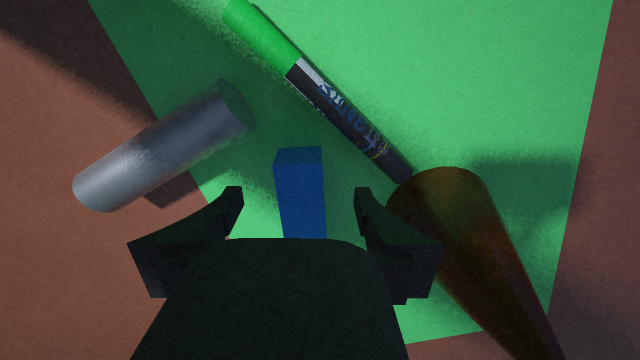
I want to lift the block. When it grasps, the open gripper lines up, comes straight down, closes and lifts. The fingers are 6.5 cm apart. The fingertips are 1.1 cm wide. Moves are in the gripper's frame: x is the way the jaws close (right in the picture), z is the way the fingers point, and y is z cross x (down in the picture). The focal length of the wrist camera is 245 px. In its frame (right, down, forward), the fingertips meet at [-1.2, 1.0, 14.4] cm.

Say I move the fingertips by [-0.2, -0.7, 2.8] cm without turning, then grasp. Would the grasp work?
Yes.

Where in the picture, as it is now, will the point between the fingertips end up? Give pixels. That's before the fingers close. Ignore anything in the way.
[298, 165]

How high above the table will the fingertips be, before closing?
0.8 cm

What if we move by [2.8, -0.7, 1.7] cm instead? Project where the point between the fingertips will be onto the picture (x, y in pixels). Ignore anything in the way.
[344, 173]

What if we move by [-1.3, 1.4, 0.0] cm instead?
[279, 215]
